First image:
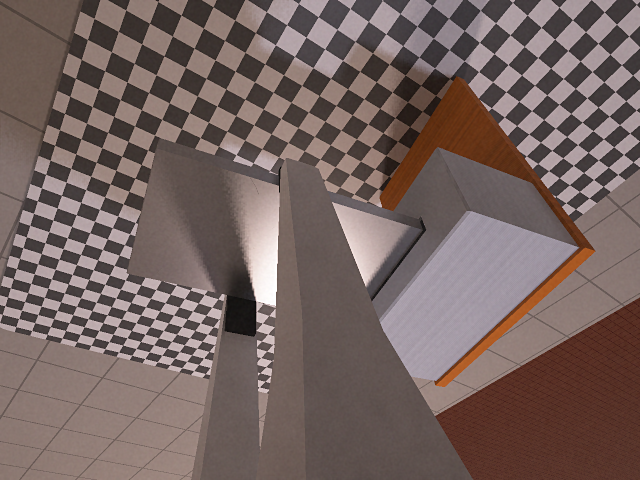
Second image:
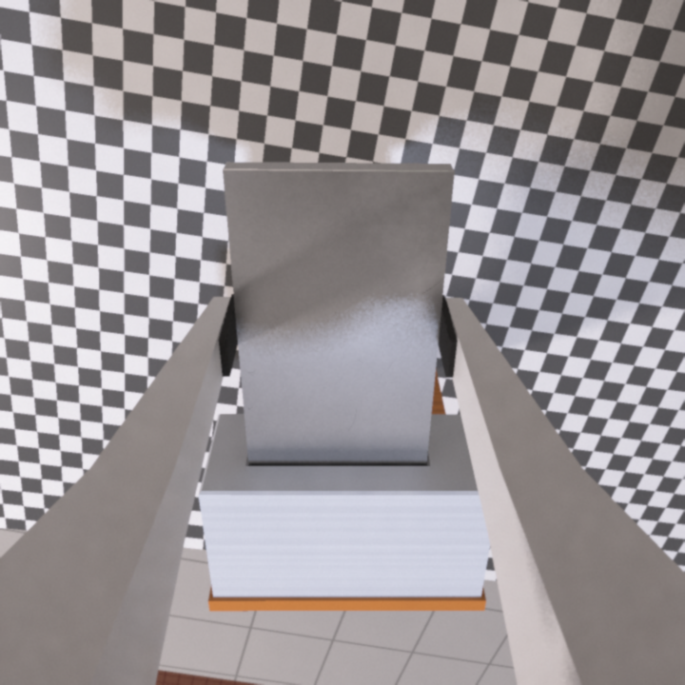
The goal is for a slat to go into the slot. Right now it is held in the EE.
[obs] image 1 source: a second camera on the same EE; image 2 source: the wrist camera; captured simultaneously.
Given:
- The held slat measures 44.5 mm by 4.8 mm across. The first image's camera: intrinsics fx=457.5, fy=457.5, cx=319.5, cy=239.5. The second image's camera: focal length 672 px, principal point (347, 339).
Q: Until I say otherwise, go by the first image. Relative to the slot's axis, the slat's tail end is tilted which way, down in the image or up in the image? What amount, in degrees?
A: 0°
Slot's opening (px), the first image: (384, 274)
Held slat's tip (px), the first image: (384, 274)
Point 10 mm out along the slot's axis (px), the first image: (357, 267)
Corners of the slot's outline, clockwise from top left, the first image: (420, 218), (424, 230), (354, 322), (352, 311)
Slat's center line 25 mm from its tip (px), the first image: (312, 256)
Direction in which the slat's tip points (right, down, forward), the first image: [0.91, 0.25, 0.33]
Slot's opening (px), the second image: (338, 457)
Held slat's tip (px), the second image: (337, 457)
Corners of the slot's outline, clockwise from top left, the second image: (250, 450), (425, 450), (427, 464), (248, 464)
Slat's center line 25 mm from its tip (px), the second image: (338, 375)
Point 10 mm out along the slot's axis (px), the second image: (338, 426)
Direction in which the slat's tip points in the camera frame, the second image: [-0.01, 0.85, 0.53]
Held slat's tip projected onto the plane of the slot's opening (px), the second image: (337, 457)
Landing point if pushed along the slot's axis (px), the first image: (384, 274)
